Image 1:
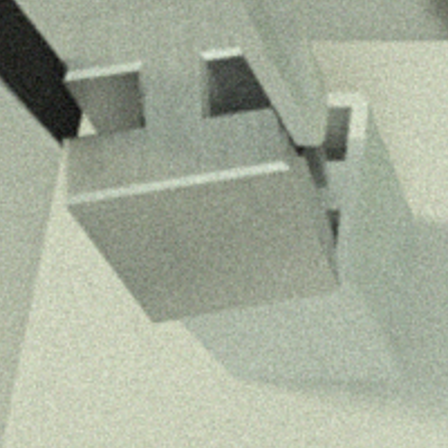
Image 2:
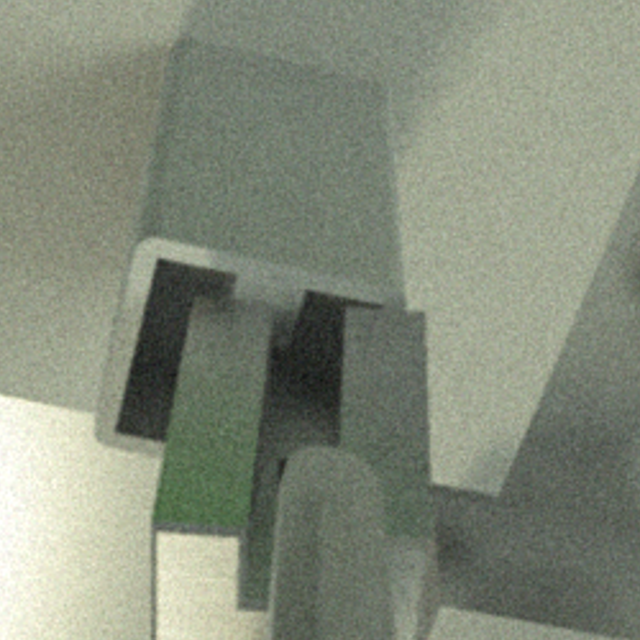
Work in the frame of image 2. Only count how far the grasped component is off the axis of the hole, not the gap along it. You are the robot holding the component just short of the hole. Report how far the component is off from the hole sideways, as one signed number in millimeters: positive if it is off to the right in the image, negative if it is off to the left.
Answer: +7 mm

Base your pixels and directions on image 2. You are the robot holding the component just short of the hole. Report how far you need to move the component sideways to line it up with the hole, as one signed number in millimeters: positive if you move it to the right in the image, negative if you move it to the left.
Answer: -7 mm

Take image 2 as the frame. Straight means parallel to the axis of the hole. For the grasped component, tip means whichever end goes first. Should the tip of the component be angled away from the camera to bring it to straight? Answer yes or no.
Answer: no

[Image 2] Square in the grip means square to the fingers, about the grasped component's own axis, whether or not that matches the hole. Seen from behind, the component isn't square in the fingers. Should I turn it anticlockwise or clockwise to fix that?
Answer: clockwise

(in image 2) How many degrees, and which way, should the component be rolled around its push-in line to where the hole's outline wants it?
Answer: 12° clockwise.

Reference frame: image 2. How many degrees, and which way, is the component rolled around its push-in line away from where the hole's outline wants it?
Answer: 12° counterclockwise.

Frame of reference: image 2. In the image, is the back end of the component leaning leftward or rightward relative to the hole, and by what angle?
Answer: Leftward, 2°

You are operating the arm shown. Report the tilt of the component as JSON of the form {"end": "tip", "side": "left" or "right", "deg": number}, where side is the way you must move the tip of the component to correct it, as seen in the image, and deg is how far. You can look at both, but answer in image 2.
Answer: {"end": "tip", "side": "left", "deg": 2}

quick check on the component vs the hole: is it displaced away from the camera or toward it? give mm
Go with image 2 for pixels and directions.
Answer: away from the camera, 2 mm

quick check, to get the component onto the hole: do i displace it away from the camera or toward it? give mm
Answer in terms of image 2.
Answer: toward the camera, 2 mm
